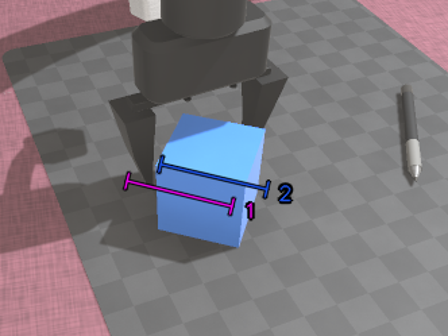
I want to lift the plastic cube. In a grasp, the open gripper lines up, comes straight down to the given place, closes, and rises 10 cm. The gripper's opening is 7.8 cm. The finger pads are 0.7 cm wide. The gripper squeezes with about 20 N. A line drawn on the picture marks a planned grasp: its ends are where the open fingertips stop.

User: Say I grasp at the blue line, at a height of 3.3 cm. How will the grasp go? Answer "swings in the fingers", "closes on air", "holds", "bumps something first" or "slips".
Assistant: holds
